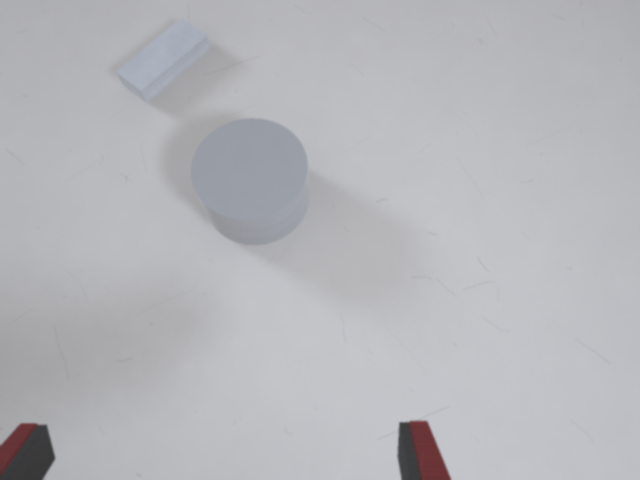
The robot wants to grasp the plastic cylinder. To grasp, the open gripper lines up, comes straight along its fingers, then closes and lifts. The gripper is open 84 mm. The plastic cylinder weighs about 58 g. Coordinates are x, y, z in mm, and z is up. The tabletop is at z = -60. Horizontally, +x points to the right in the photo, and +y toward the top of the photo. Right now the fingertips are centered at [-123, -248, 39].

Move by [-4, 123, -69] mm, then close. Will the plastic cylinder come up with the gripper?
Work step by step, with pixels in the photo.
Open fingertips: [170, 159] and [354, 157]
Their height above the table: 30 mm
Way in: clear.
The fingers overlap it by 4 mm from their tips.
Width at the pads: 52 mm
Once gripped, the pads press on it head-on.
Weight: about 58 g
Center of mass: [253, 182]
The pads can hold that.
Answer: Yes.
